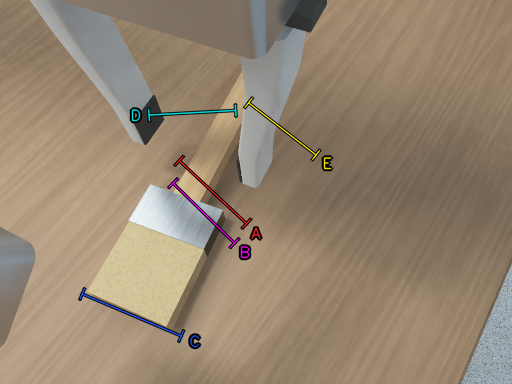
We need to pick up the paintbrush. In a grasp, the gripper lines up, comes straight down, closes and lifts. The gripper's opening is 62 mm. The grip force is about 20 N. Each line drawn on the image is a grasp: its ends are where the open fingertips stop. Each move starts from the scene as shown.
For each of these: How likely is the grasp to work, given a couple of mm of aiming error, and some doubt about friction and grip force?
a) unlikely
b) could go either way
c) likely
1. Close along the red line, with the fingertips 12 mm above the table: a
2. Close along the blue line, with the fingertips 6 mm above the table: c
